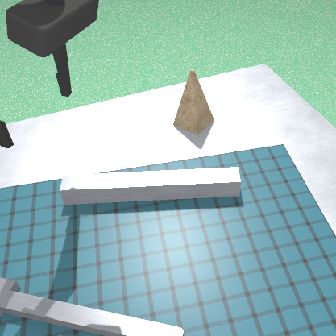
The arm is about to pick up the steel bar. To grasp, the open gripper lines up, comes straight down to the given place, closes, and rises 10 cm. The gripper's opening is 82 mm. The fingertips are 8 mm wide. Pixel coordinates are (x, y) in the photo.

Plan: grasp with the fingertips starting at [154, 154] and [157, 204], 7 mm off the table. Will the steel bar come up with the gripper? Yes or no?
Yes
